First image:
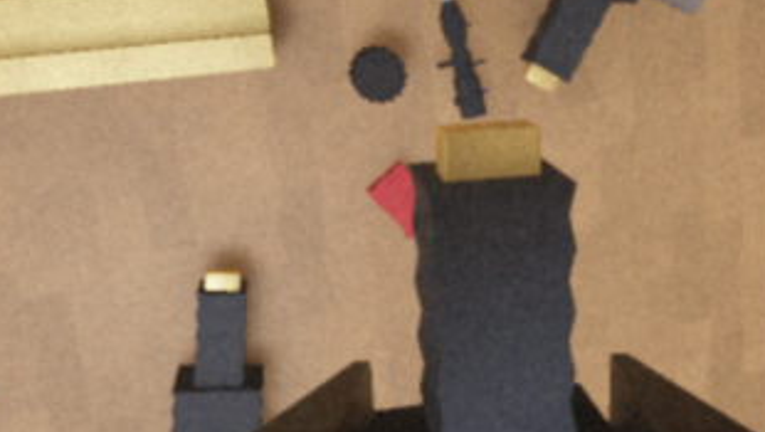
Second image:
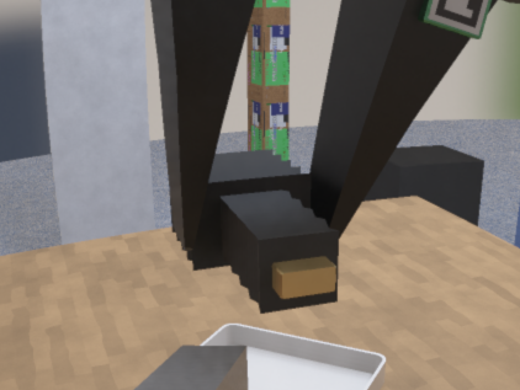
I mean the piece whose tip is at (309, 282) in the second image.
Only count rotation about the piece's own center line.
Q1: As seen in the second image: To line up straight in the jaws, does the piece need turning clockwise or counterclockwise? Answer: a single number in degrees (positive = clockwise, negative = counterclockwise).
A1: 12.6

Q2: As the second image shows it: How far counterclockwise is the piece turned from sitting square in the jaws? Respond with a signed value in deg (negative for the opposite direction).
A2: 12.6
